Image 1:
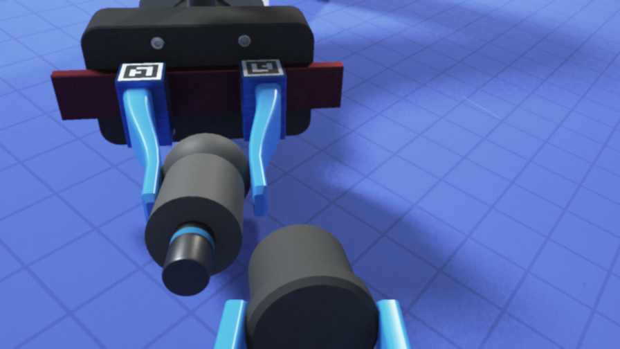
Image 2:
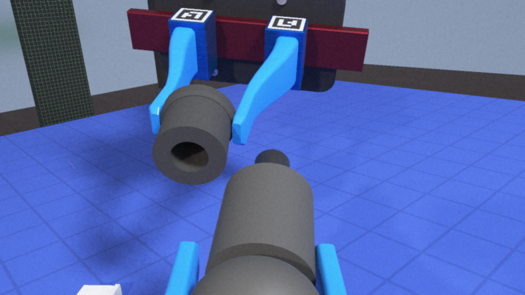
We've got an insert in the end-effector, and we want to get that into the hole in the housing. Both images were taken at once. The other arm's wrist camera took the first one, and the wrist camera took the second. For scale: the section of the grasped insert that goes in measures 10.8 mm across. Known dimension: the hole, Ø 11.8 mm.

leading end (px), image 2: (272, 163)
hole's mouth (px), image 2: (189, 157)
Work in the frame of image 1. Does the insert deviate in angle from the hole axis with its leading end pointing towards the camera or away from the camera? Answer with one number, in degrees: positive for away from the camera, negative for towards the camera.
2.4
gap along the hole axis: 0.9 mm
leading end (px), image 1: (185, 278)
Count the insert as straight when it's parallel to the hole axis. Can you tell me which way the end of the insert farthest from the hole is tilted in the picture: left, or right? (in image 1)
Right
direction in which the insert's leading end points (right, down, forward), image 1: [0.09, 0.41, -0.91]
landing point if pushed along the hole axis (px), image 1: (185, 280)
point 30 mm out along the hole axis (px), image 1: (284, 211)
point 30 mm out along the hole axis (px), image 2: (170, 230)
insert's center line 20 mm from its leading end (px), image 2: (267, 206)
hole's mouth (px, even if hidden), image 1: (298, 268)
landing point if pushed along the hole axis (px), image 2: (272, 161)
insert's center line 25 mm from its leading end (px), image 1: (197, 222)
